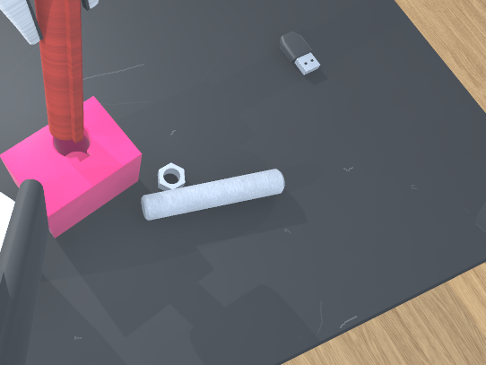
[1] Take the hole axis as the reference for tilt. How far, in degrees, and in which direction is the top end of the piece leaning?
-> 5.5° to the right
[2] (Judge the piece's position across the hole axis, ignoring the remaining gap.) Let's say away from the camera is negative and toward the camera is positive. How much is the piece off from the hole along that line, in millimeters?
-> -3.8 mm
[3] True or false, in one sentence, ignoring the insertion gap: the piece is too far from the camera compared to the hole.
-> True, it is too far from the camera.
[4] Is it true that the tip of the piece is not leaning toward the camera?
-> No
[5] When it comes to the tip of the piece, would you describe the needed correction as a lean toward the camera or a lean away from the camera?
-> Away
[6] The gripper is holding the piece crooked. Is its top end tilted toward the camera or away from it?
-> away
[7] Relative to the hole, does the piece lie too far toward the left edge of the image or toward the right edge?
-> It lies too far toward the left edge.
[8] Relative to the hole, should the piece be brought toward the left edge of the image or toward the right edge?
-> It should be brought toward the right edge.
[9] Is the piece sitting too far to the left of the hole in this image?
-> Yes
